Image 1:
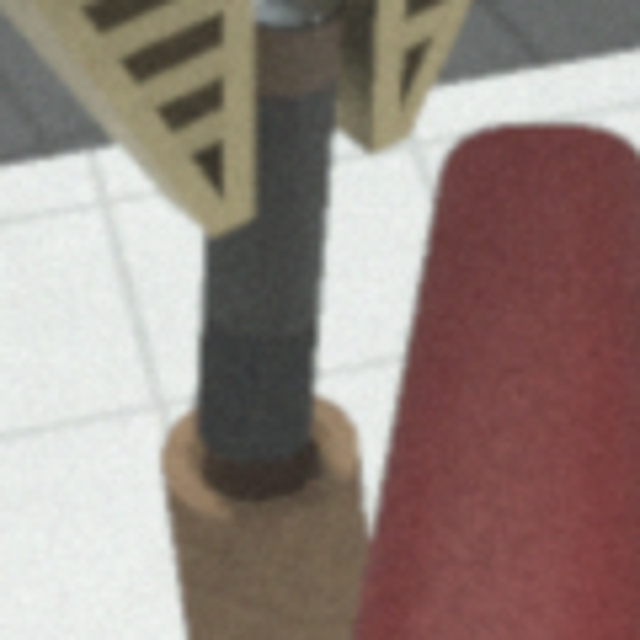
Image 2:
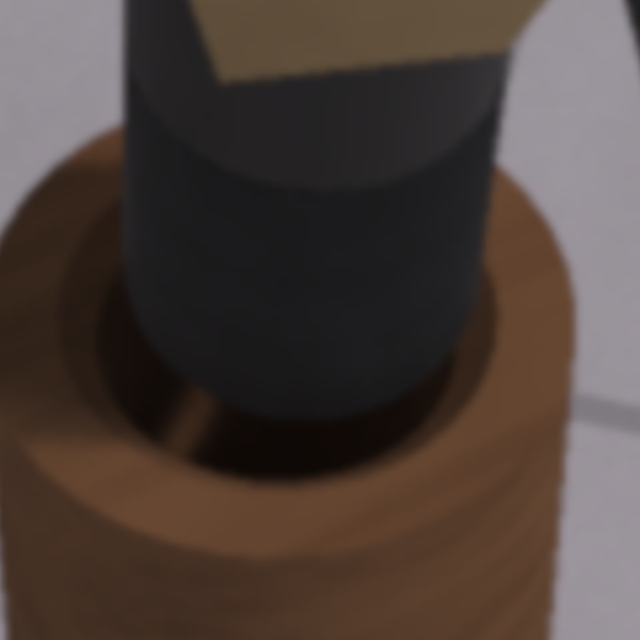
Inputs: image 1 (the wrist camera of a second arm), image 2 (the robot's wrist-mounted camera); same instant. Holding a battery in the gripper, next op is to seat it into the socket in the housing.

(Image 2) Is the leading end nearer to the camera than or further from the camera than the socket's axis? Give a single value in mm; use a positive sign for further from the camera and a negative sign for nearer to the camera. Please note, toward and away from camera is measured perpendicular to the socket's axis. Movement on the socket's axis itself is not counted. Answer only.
0.1

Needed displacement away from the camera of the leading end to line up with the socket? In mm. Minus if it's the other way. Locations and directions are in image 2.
-0.1

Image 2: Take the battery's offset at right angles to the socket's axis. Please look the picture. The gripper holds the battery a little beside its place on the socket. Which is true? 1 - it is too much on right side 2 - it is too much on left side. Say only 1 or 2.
1

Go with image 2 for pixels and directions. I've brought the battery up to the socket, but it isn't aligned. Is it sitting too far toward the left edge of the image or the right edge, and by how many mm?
The right edge, 0.7 mm

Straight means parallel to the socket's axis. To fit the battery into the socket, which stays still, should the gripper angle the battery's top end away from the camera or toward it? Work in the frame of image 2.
Angle the top end 9.8 degrees away from the camera.

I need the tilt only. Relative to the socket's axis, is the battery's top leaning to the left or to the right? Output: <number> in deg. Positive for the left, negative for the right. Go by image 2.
-1.6

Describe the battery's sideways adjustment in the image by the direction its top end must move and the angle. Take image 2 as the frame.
Left, 1.6°

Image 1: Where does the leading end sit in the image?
(253, 430)

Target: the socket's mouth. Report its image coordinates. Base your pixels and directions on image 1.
(260, 451)

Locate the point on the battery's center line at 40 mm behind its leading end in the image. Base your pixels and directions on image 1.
(277, 37)

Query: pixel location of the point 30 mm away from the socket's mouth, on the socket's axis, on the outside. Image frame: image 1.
(228, 186)

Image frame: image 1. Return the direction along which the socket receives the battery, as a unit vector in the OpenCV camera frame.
[0.02, 0.74, 0.67]

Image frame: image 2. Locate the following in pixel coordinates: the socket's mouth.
(277, 313)

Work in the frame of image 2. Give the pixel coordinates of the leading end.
(302, 268)

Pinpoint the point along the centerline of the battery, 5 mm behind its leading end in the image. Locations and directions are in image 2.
(307, 182)

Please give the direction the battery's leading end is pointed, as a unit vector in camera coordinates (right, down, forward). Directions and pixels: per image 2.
[-0.04, 0.47, 0.88]

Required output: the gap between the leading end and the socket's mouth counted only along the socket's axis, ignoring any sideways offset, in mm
2.0 mm

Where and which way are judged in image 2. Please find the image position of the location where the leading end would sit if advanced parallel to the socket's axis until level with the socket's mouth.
(302, 310)

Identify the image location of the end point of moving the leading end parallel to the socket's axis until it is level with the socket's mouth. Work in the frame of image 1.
(255, 446)

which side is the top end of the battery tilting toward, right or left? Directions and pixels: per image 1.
right

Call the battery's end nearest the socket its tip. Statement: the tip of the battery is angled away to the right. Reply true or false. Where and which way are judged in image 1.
false
